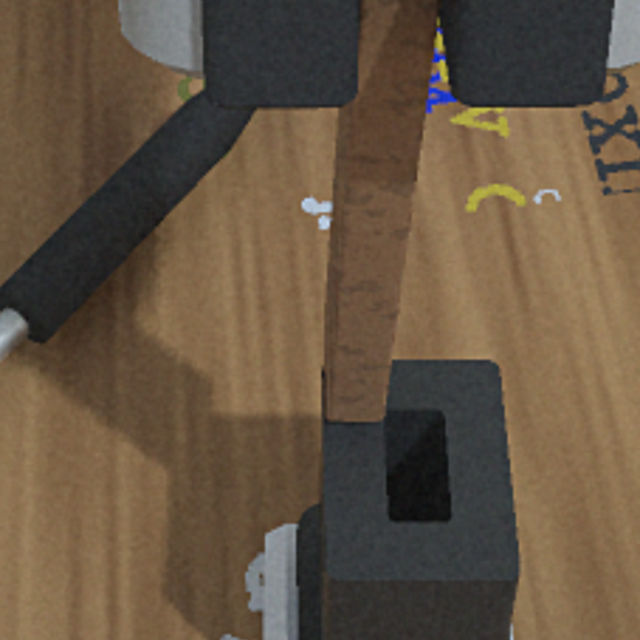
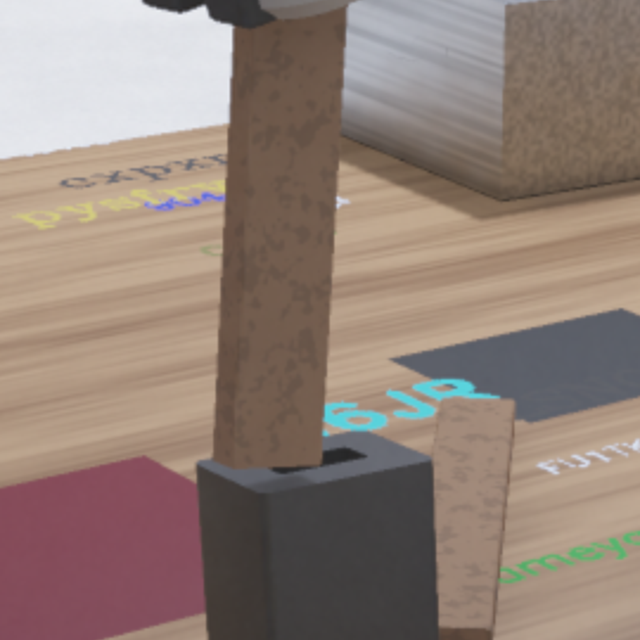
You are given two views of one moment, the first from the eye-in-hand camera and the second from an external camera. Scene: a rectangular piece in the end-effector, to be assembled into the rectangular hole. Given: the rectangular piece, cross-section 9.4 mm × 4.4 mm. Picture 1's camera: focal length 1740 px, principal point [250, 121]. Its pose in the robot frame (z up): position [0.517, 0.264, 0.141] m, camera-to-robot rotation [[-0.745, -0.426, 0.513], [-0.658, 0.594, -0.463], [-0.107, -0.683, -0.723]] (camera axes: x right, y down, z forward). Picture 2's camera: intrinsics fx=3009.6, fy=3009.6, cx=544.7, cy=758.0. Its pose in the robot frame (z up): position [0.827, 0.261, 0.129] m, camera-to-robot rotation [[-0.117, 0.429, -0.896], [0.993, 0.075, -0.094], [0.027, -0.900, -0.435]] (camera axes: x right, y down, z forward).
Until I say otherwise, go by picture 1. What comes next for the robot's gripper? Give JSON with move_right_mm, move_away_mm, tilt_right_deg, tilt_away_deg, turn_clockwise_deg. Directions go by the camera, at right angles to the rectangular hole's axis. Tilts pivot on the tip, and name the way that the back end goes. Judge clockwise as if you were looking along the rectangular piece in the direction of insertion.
{"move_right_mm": 5.2, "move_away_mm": -7.0, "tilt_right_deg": -2, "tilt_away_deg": 8, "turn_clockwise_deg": 0}
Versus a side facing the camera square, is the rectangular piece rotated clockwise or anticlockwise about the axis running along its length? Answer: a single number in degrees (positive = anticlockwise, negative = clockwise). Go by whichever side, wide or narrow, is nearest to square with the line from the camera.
+6.5
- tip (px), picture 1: [353, 364]
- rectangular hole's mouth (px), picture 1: [416, 464]
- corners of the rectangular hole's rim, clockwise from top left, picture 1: [382, 409], [444, 409], [452, 523], [388, 523]
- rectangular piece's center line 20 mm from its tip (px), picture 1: [367, 222]
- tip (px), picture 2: [267, 462]
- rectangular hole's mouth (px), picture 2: [314, 460]
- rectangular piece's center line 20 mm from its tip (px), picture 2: [278, 242]
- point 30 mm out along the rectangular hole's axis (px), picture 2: [297, 140]
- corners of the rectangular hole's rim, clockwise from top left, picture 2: [257, 464], [345, 446], [370, 457], [281, 474]
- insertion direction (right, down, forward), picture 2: [0.02, 0.93, 0.37]
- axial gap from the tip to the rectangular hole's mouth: 2.1 mm
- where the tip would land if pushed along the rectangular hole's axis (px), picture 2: [268, 485]
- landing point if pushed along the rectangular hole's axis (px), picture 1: [352, 380]
